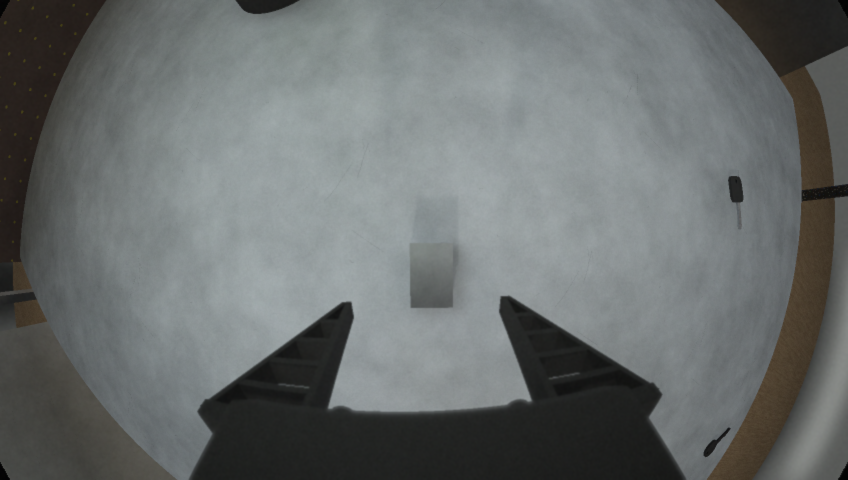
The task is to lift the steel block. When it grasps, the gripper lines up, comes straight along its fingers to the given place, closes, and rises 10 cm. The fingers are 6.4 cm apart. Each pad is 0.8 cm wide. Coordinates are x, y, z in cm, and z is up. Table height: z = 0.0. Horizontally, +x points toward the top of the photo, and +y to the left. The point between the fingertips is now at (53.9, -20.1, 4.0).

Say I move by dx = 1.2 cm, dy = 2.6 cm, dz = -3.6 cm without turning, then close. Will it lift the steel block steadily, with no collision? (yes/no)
no
